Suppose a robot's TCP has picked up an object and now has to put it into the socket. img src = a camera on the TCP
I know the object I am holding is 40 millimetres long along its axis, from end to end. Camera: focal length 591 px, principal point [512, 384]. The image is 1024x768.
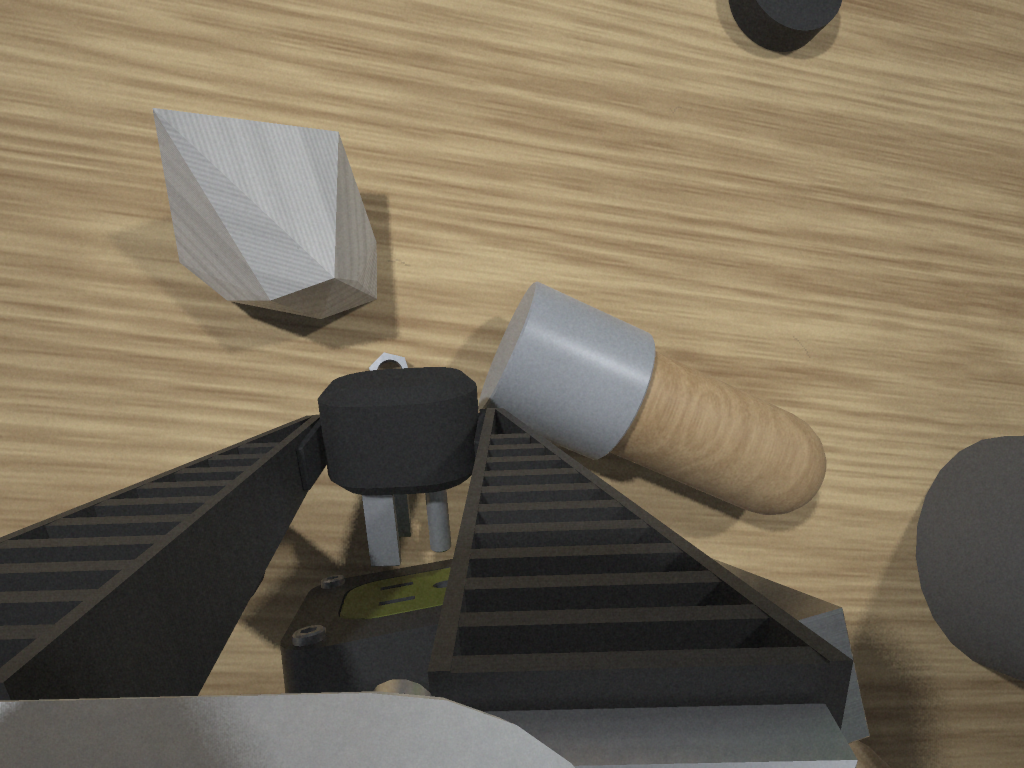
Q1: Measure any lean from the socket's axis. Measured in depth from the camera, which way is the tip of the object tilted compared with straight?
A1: Away from the camera

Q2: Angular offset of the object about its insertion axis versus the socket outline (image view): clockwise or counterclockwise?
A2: clockwise

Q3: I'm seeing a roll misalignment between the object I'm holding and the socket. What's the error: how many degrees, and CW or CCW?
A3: 14° CW

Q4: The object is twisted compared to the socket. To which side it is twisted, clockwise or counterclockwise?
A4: Clockwise
